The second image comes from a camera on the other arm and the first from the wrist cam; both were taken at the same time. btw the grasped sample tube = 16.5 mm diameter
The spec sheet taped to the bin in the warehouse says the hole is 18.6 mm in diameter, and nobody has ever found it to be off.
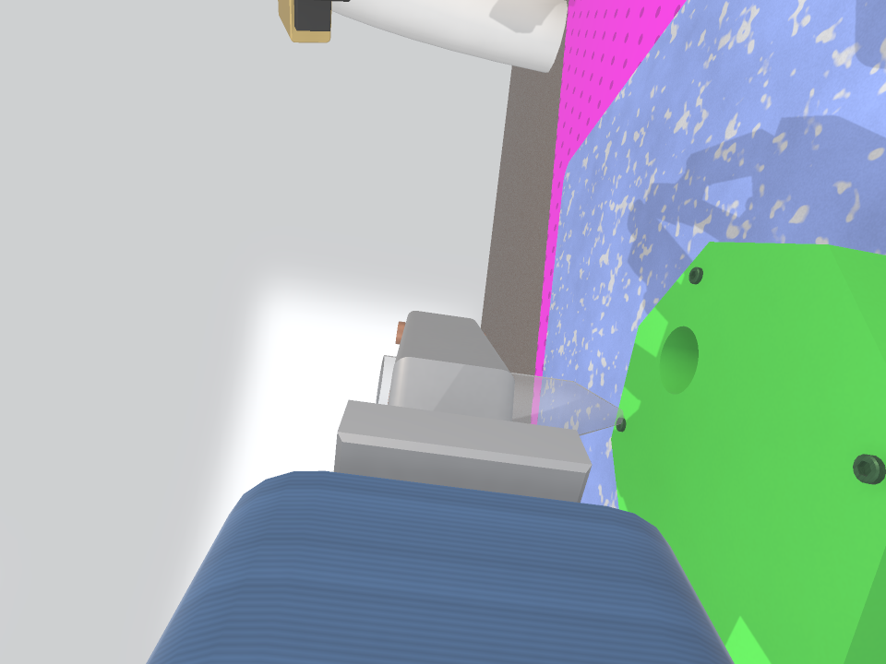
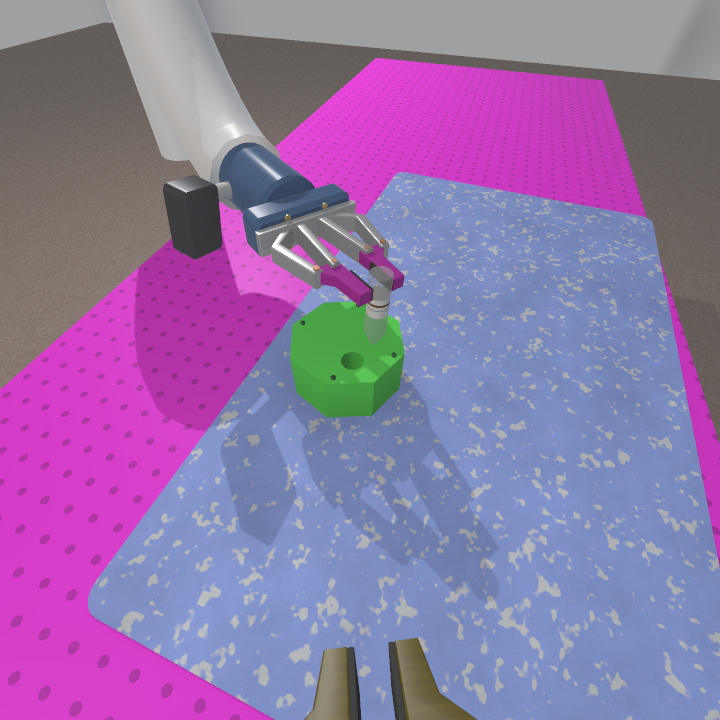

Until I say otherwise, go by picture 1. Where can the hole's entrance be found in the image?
[677, 360]
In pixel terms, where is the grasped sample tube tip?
[620, 416]
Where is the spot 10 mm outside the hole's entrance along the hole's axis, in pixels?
[642, 354]
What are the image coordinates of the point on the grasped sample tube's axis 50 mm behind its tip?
[446, 393]
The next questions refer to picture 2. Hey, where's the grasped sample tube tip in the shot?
[373, 342]
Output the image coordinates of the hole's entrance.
[352, 360]
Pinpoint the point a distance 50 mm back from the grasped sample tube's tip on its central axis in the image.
[378, 295]
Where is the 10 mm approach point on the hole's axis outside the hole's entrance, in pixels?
[352, 352]
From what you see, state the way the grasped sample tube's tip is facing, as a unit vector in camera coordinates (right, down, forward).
[-0.05, 0.64, 0.77]
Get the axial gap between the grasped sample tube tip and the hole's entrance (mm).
9.3 mm
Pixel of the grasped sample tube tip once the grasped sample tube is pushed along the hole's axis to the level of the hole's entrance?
[372, 350]
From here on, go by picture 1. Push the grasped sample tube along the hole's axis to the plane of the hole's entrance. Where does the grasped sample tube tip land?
[651, 421]
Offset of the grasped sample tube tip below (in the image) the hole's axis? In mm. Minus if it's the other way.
17.9
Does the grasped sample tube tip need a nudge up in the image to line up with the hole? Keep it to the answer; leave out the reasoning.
Yes
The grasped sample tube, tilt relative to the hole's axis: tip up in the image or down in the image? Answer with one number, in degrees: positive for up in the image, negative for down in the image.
1
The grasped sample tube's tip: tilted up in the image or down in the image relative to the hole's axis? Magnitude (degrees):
Up, 1°
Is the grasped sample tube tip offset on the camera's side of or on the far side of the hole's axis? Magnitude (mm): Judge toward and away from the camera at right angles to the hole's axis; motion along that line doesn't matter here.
Far side, 9.3 mm
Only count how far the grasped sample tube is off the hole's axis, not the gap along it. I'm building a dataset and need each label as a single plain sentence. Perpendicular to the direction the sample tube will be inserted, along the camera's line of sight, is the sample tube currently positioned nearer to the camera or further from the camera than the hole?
It is positioned further from the camera.
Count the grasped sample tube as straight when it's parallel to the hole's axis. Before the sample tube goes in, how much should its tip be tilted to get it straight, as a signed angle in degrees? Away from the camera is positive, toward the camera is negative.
+2°
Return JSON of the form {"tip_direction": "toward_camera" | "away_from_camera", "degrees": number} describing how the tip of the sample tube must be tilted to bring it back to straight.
{"tip_direction": "away_from_camera", "degrees": 2}
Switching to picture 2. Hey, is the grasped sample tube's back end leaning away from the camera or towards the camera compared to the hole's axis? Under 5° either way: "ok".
ok
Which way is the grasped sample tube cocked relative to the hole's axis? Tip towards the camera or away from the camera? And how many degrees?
0°
